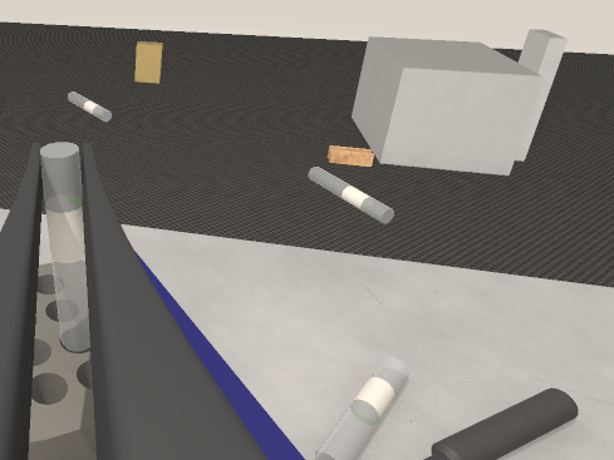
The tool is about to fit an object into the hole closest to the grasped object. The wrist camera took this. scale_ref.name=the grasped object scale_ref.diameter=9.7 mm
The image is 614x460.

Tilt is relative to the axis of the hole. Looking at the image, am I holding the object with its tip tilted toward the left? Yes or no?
No
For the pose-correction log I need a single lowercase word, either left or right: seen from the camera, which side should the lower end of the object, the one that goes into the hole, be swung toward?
left
